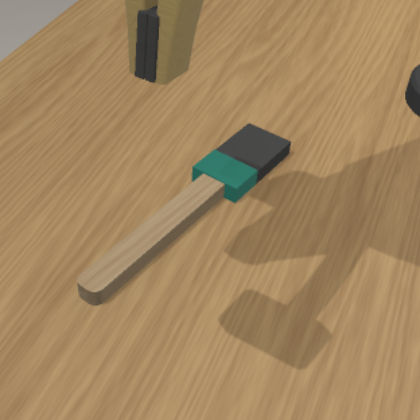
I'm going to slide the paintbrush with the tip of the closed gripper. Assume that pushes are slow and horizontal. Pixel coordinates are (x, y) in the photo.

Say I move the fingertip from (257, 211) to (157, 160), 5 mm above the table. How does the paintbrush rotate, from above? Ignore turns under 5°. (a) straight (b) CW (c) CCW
c
